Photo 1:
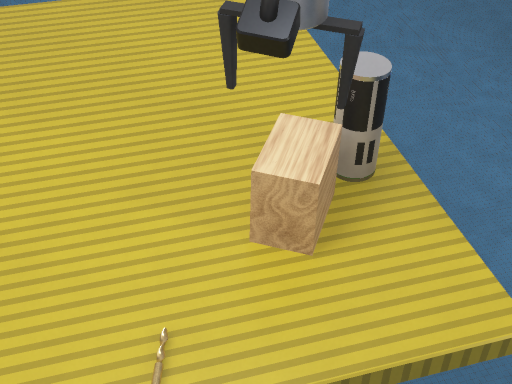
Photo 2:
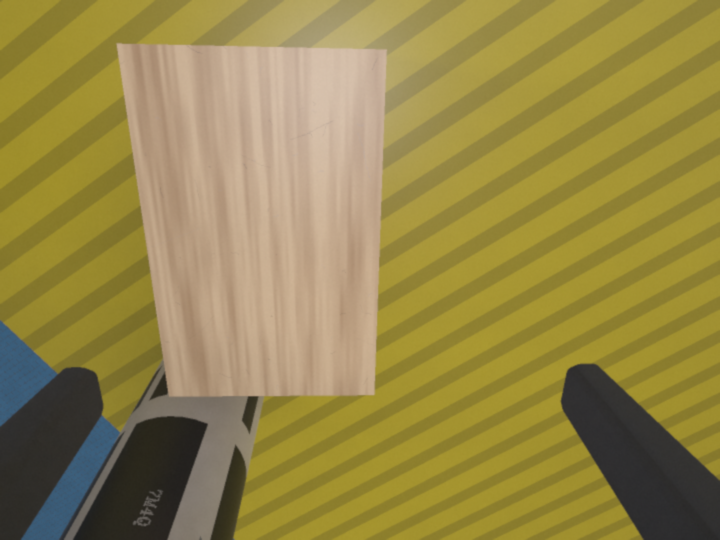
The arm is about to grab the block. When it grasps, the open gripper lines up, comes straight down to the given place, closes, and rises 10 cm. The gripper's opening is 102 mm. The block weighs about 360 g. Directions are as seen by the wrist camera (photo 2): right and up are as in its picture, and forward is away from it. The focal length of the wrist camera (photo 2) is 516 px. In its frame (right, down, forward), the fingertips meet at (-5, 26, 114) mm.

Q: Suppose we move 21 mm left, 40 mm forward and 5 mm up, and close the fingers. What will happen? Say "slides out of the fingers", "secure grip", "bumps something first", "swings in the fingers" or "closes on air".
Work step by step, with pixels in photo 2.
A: Open fingertips: (97, 341) and (440, 339)
Their height above the table: 93 mm
Way in: clear.
Between the pads: nothing. They close 2 mm short of it.
Answer: closes on air

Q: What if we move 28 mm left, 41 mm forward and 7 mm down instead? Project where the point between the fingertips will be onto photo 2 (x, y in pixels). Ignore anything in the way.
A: (249, 380)

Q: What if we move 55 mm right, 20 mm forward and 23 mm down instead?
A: (551, 460)

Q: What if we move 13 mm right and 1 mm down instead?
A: (394, 395)

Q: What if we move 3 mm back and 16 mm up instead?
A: (335, 317)
